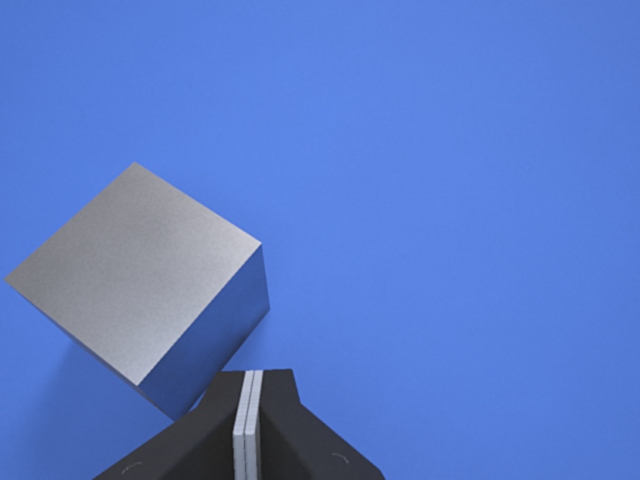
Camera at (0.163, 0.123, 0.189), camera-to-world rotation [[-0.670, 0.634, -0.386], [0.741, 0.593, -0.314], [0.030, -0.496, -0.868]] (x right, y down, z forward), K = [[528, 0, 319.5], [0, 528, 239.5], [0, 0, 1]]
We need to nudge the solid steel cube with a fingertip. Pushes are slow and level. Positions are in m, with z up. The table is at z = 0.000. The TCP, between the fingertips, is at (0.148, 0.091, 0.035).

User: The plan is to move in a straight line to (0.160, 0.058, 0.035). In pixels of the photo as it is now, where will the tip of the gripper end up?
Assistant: (147, 362)

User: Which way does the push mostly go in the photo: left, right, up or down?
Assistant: left

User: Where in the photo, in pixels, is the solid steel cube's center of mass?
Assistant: (156, 296)

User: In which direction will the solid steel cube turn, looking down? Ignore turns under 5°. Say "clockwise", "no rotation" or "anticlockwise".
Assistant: clockwise

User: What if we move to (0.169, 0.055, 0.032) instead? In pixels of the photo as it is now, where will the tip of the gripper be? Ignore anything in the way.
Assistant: (119, 381)

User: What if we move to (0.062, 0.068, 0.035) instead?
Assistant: (382, 183)

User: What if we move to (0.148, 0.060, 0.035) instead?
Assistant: (184, 338)

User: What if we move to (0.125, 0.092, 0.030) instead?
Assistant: (313, 358)

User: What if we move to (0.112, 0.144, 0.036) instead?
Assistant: (484, 442)
